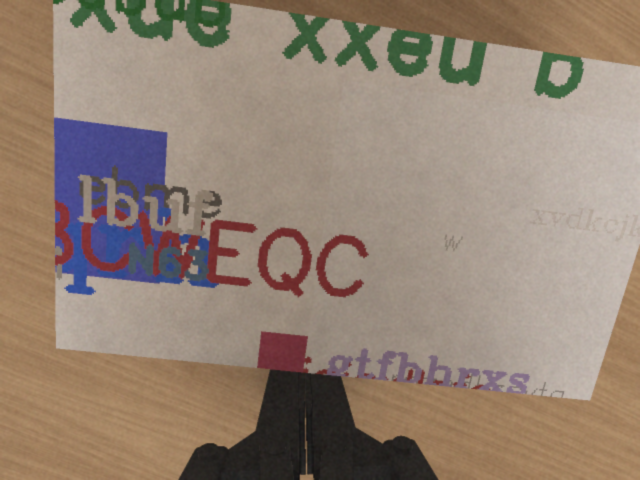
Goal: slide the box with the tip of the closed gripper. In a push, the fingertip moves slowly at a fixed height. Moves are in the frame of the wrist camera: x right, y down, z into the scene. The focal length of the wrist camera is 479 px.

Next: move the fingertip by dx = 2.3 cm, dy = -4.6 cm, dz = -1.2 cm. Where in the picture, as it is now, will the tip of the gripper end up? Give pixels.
(384, 250)

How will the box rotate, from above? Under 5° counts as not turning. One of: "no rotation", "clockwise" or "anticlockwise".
anticlockwise
